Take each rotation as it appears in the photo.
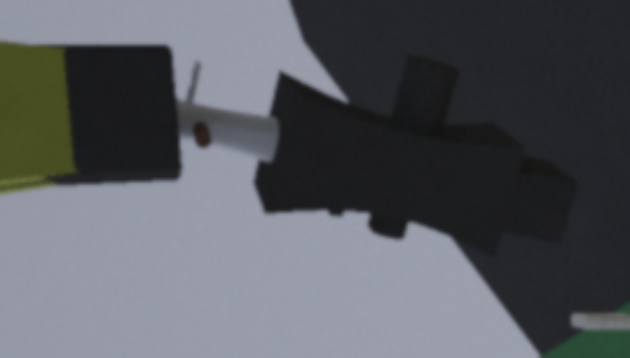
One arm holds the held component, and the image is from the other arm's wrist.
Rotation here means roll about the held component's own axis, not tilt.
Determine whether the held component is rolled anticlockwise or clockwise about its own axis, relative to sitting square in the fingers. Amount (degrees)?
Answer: 16 degrees clockwise

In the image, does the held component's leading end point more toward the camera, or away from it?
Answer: Away

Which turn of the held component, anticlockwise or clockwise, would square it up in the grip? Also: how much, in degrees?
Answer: 16 degrees anticlockwise
